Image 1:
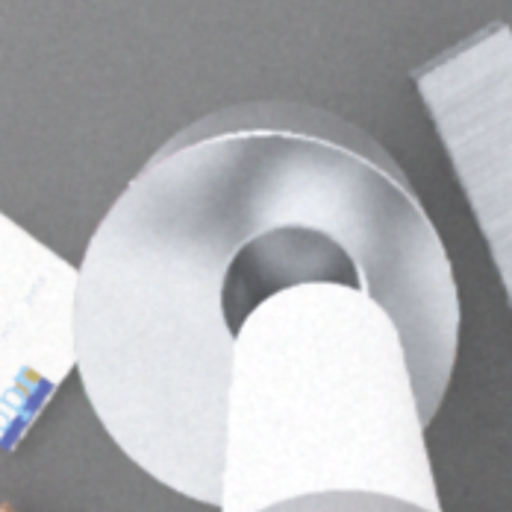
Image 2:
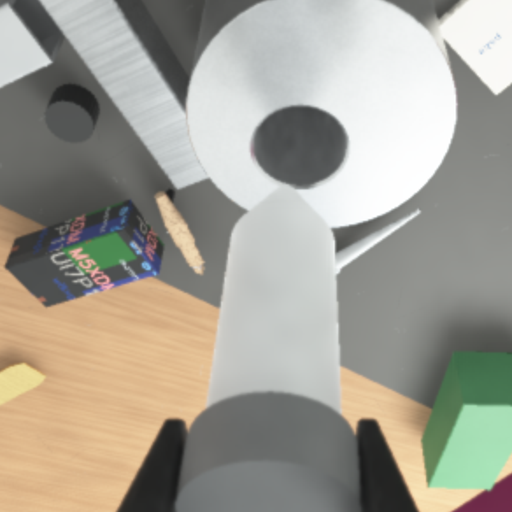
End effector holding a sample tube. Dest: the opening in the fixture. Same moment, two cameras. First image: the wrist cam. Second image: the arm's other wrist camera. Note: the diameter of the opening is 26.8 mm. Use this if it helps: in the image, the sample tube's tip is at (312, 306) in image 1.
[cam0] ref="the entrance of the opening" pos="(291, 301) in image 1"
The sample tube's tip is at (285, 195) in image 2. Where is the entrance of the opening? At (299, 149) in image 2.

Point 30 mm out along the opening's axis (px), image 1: (289, 350)
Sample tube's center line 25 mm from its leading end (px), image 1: (317, 369)
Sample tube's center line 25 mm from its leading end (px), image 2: (282, 250)
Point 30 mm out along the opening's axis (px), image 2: (300, 219)
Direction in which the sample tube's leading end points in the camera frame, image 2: [0.01, -0.69, 0.72]
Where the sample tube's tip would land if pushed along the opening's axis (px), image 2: (285, 158)
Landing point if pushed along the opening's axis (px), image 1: (311, 282)
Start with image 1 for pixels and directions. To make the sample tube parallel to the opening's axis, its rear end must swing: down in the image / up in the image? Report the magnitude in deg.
7 degrees up
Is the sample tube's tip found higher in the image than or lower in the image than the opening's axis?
Higher
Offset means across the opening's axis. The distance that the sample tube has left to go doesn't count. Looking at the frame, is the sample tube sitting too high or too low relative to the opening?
Too high
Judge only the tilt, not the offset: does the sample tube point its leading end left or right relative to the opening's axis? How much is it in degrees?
1 degree left
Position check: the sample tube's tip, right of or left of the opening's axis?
Right
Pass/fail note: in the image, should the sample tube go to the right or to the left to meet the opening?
To the left
